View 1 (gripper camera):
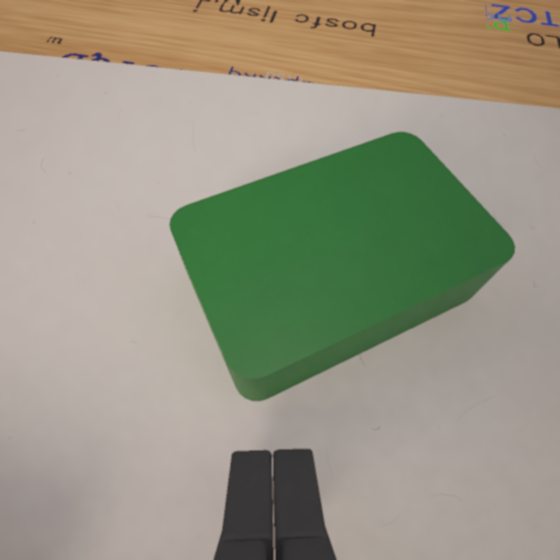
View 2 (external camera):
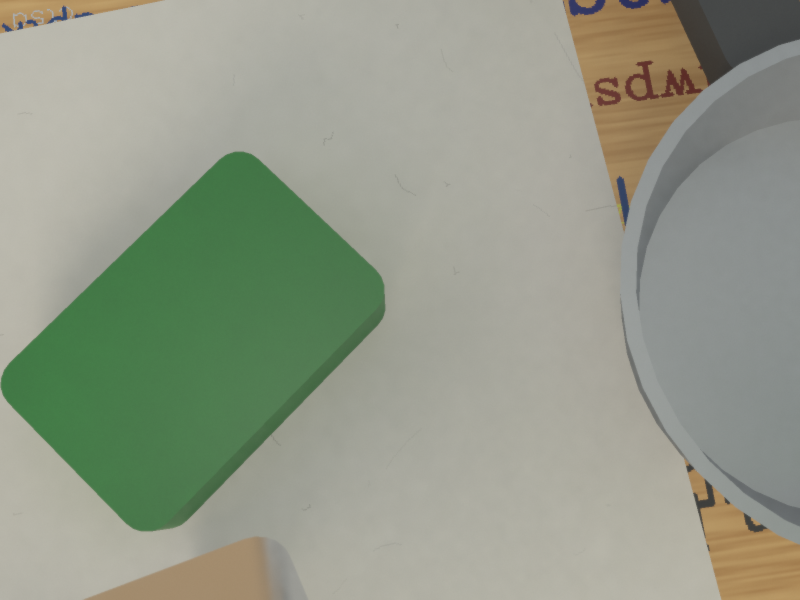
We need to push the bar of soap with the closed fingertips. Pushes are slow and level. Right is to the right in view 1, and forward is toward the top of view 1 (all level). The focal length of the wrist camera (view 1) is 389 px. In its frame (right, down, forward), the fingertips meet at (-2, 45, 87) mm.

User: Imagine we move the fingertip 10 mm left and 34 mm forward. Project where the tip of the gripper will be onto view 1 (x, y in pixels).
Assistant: (235, 337)

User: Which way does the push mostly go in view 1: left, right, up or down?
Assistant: up

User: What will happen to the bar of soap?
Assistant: It slides, and turns clockwise by about 20° (seen from above).

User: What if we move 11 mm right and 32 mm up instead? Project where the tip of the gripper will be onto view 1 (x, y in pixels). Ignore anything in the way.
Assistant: (347, 477)

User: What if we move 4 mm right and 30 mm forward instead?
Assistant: (288, 353)
